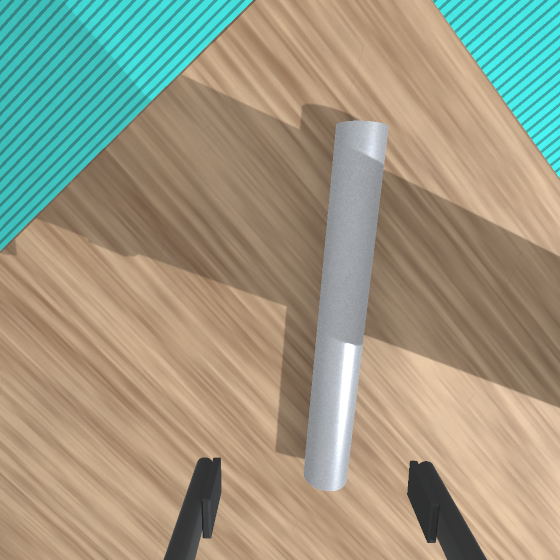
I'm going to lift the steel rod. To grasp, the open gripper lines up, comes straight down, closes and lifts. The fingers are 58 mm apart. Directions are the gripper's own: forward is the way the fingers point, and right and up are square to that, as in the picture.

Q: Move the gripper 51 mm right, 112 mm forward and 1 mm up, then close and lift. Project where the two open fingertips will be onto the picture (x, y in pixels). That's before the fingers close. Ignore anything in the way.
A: (336, 344) and (434, 345)

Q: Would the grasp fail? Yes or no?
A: Yes
